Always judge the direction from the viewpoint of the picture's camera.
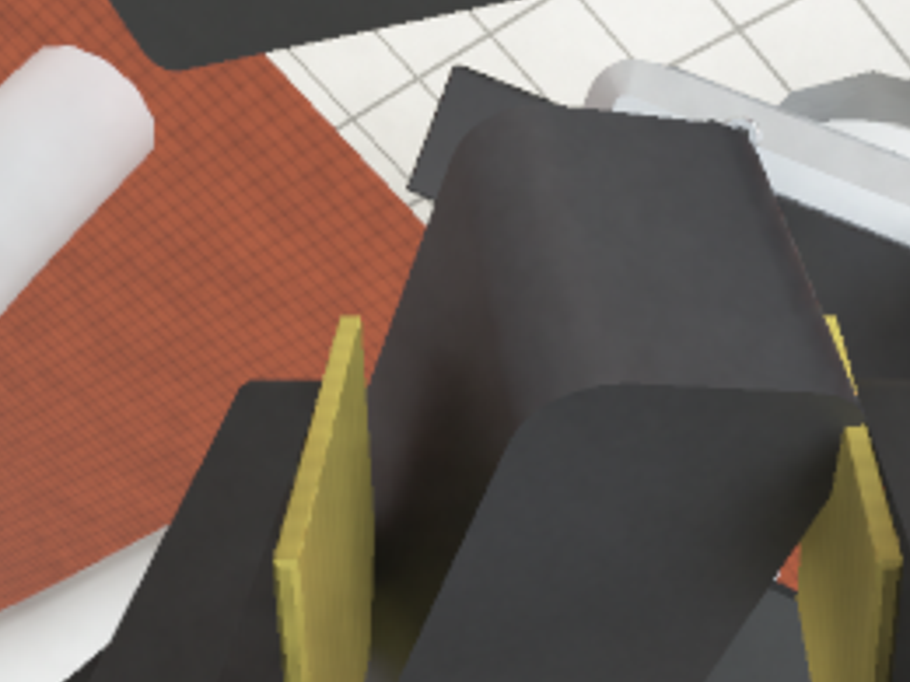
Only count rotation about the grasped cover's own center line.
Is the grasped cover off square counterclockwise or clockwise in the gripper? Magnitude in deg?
19 degrees clockwise

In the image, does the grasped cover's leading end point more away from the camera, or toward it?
Away

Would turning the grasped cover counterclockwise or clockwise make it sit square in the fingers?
Counterclockwise
